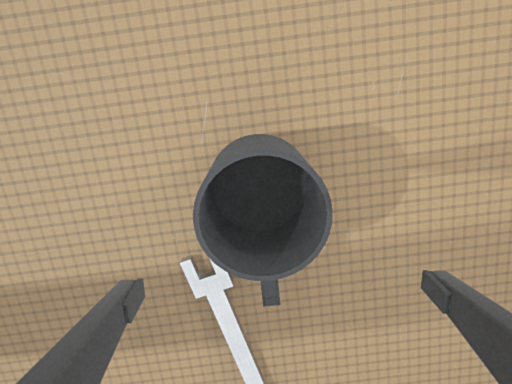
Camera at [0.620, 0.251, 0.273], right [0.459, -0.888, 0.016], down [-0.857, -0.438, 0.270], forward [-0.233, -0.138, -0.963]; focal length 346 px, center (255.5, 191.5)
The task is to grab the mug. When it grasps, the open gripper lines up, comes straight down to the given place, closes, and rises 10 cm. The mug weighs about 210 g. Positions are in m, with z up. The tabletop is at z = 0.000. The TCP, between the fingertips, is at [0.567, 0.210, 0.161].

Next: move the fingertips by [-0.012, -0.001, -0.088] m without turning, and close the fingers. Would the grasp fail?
No.

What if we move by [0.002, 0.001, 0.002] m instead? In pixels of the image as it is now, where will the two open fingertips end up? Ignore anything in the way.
[142, 284] and [423, 275]
